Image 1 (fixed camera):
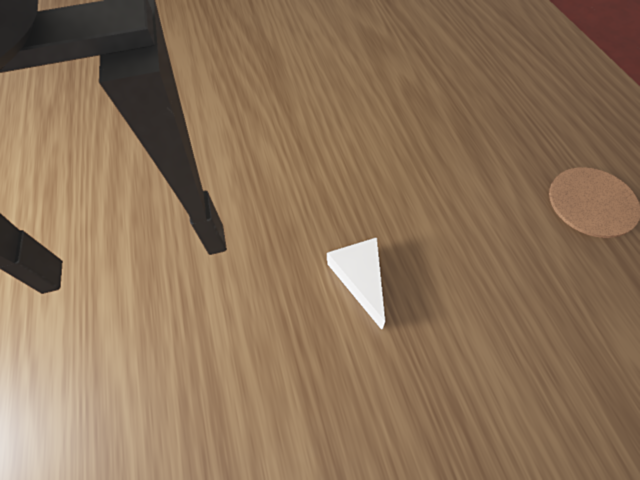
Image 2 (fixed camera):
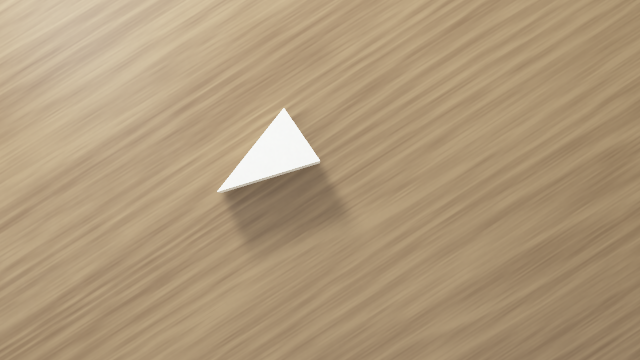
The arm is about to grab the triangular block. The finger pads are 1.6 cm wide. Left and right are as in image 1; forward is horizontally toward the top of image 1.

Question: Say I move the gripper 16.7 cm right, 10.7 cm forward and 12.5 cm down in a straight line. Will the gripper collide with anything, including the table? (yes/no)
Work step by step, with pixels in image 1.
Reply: Path of the gripper's tip: (135, 257) to (389, 216)
Height above the table: 15.1 cm to 2.6 cm
Nothing is in the way.
Answer: no
